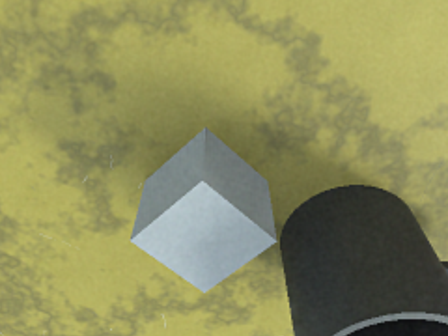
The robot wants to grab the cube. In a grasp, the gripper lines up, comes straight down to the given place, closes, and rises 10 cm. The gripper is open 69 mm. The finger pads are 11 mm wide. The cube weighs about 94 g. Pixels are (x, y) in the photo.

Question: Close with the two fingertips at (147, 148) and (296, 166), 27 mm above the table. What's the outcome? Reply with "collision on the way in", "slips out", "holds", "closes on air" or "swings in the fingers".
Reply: slips out
